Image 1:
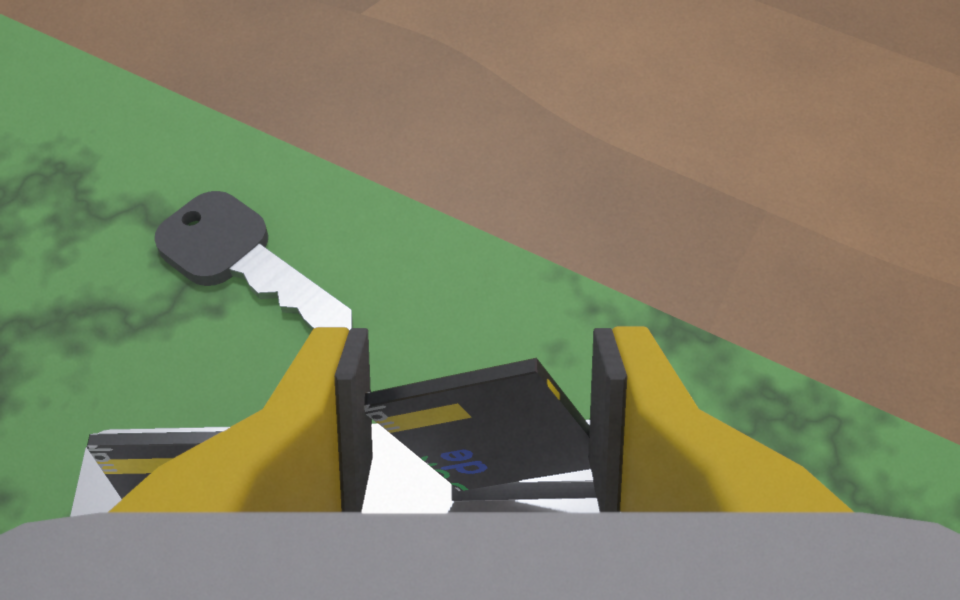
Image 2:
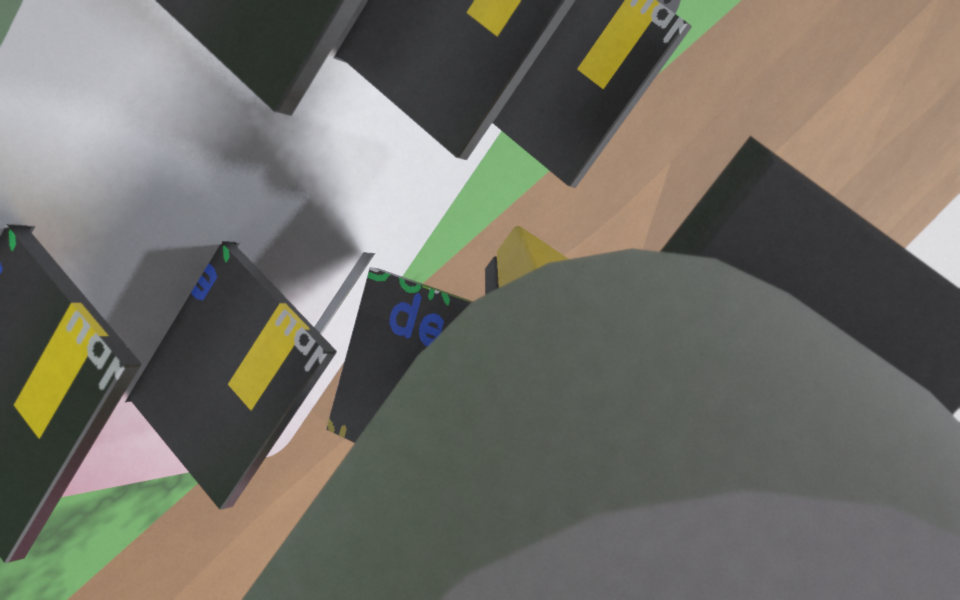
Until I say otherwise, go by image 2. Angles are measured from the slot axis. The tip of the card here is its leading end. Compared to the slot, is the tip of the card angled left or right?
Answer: Left.

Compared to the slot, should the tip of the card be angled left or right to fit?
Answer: Right.

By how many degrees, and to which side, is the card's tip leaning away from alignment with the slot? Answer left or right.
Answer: 19 degrees, left

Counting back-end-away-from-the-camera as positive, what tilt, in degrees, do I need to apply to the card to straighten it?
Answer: 14 degrees

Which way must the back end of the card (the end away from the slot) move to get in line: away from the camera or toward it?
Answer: Away from the camera
